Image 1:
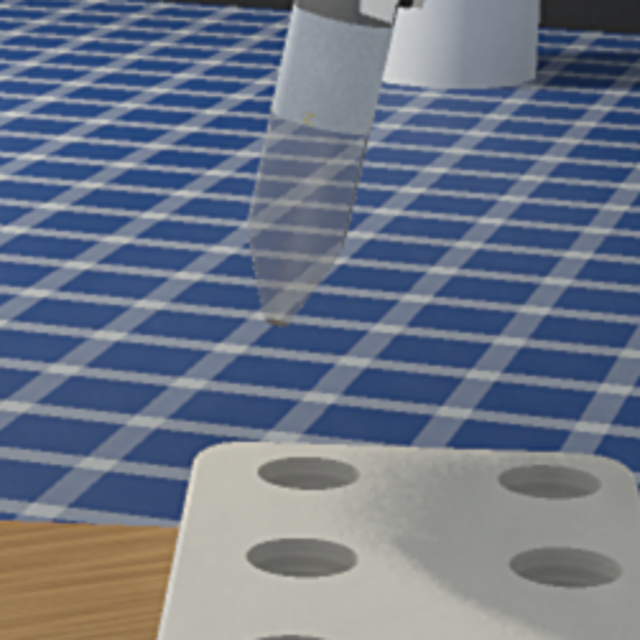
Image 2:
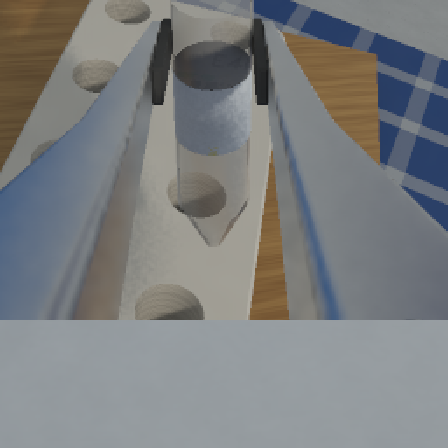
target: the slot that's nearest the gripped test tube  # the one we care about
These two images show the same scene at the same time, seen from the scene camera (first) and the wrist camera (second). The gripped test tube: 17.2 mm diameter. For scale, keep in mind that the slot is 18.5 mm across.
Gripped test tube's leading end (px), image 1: (276, 322)
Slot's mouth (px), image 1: (308, 473)
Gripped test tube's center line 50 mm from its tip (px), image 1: (338, 41)
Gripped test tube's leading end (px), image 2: (213, 240)
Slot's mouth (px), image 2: (169, 313)
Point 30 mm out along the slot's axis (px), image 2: (188, 233)
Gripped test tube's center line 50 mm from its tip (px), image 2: (212, 80)
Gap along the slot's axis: 2.82 cm
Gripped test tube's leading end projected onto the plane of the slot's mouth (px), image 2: (194, 313)
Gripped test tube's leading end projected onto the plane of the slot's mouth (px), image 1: (272, 474)
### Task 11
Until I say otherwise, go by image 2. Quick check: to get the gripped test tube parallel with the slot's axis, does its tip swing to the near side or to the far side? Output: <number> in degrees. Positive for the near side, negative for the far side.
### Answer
2
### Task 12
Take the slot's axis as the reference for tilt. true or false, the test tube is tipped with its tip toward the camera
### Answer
false
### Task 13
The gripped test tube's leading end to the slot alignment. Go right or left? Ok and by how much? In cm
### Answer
Left, 0.64 cm
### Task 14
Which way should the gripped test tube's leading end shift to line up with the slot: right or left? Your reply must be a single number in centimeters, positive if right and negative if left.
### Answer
-0.64
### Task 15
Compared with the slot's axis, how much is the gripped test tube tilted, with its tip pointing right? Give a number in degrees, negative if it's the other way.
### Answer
10
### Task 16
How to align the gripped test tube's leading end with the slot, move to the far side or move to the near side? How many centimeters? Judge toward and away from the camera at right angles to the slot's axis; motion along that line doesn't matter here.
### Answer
Near side, 0.19 cm
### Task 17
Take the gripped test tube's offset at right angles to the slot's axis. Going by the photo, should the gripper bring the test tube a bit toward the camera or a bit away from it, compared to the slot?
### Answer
A bit toward the camera, 1.9 mm.
